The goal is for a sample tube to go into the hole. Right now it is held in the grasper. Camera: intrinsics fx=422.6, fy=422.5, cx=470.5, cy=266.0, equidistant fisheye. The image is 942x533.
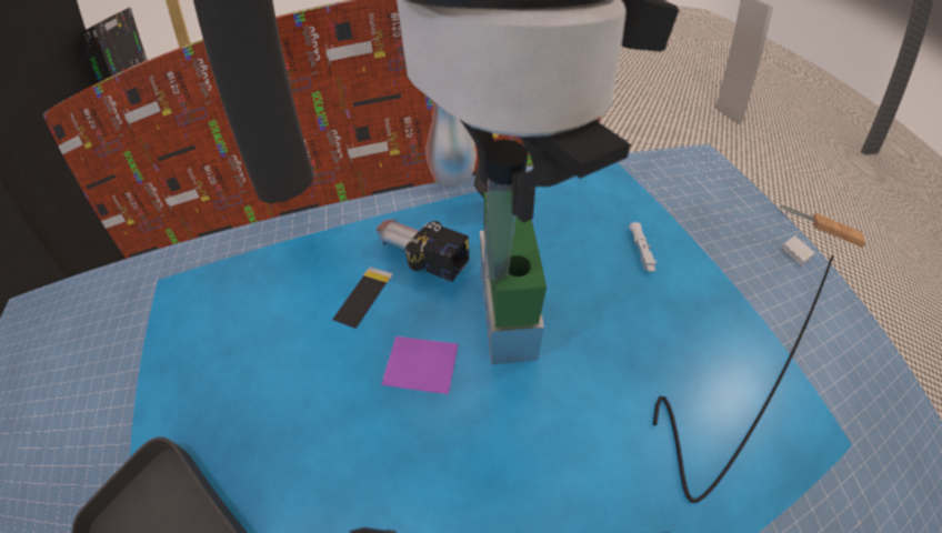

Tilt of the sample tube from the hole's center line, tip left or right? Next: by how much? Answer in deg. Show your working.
Tip at [495, 271]
50 mm back along its center line: [501, 210]
If it were straight, that would be at [497, 206]
The difference has a component of 4.1 px right
At about 2.22 px/mm, that's 4.1 / 2.22 = 1.8 mm
Its back end leans asin(1.8 / 50) = 2° that way, so its tip points left
So: 2° left

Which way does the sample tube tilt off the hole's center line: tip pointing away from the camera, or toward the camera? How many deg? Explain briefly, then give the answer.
If it were straight, the sample tube would be seen about 36° from end-on
It's seen about 33° from end-on
Its back end leans 36 - 33 = 3° toward the camera, so its tip points away from the camera
So: 3° away

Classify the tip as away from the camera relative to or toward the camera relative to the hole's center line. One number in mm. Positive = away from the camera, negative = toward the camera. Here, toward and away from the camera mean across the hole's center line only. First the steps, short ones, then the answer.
Tip at [495, 271], hole at [517, 265]
Gap along the axis ≈ 0.5 mm
Pushed straight in, it lands at [495, 272]
Its miss has a component of 7.9 px toward the camera
Scale that way ≈ 1.46 px/mm
Offset = 7.9 / 1.46 = 5.4 mm
So: -5.4
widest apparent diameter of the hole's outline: 27 px
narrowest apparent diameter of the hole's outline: 21 px
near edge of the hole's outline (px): [517, 276]
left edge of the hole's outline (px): [504, 264]
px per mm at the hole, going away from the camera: 1.4
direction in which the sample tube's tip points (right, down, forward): [0.00, 0.56, 0.83]
